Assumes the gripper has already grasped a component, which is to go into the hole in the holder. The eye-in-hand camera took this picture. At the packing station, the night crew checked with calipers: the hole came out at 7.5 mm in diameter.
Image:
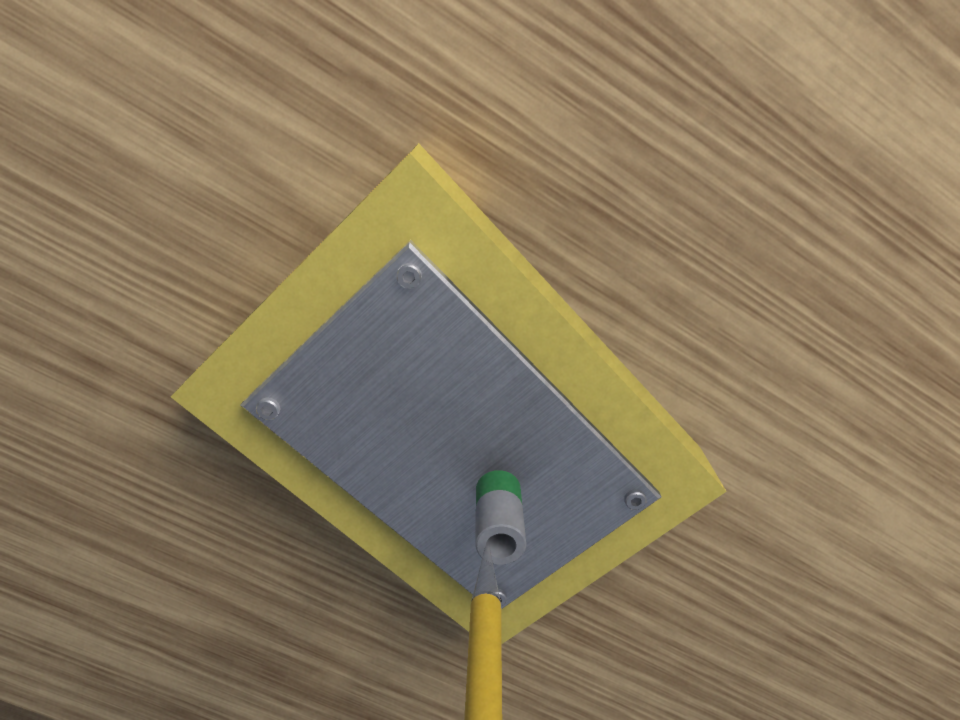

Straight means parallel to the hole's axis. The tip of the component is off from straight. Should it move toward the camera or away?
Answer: toward

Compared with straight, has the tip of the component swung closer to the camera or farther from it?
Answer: farther

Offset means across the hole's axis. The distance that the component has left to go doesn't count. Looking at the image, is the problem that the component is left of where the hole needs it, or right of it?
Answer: It's left of it.

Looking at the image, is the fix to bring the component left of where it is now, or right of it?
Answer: The fix is to bring it right.
